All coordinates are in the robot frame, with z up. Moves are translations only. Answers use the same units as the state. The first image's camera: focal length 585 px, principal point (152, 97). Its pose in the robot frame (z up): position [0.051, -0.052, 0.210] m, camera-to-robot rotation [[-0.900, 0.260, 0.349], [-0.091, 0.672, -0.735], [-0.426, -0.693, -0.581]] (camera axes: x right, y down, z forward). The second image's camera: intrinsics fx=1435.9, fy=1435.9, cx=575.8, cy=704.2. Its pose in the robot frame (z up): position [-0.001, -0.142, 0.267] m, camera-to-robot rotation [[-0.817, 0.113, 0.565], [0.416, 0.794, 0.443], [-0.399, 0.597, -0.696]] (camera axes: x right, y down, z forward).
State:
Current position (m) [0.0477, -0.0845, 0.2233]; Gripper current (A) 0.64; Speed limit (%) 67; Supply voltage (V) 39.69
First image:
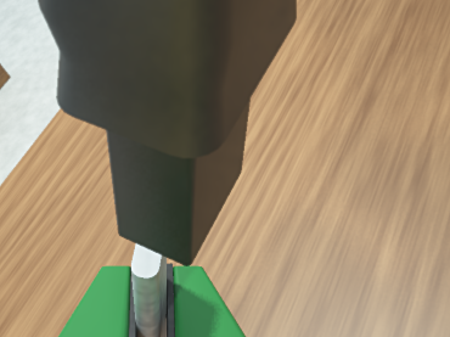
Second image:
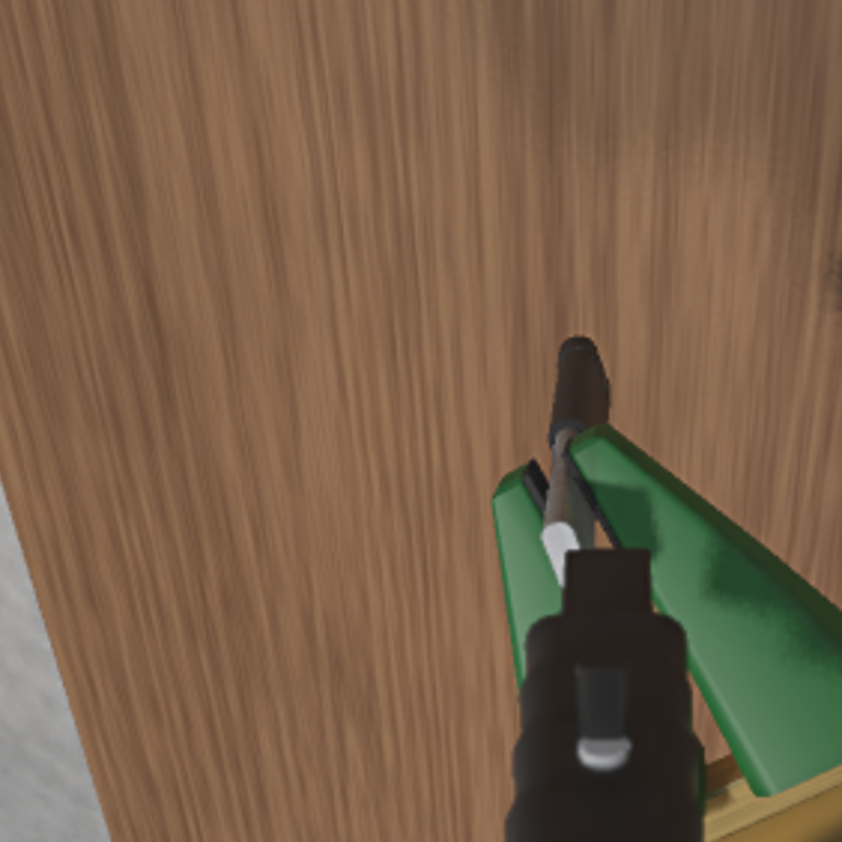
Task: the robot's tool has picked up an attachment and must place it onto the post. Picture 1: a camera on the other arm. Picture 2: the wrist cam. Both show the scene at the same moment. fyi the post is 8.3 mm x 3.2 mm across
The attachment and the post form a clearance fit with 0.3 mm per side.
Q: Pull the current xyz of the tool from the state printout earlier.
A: [0.0477, -0.0845, 0.2233]
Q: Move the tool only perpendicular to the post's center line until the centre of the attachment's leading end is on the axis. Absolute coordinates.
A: [0.0512, -0.0864, 0.2248]
